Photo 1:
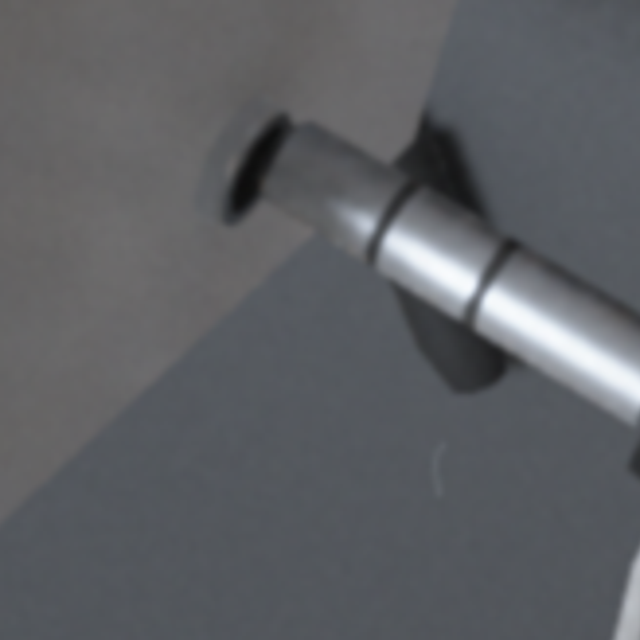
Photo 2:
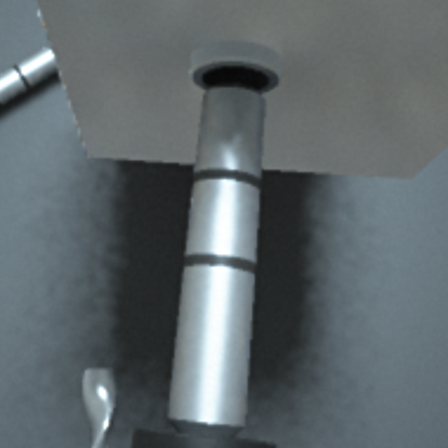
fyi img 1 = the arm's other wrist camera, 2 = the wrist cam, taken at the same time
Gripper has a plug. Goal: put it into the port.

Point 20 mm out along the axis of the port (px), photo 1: x=520, y=314
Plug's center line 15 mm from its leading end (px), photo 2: x=221, y=243
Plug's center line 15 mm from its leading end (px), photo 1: x=467, y=267
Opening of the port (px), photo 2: x=235, y=79
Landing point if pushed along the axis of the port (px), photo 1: x=275, y=152
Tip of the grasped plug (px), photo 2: x=234, y=90
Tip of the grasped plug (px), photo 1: x=278, y=154
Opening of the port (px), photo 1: x=256, y=169
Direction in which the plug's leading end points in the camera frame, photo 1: [-0.81, -0.47, 0.36]
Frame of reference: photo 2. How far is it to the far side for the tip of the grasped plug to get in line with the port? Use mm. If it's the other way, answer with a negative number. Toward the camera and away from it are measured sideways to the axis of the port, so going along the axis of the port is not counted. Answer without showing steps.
-2.4
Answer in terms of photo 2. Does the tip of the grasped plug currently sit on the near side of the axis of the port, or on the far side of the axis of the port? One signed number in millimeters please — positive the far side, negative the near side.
2.4
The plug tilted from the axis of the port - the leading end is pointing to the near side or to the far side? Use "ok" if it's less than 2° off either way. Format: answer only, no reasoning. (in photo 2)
ok
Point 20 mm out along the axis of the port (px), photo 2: x=226, y=297
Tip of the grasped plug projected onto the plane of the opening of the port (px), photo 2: x=235, y=88
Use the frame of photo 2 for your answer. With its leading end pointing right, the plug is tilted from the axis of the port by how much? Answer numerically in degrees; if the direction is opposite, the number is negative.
2.3
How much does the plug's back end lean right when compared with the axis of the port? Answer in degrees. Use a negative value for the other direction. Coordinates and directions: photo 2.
-2.3
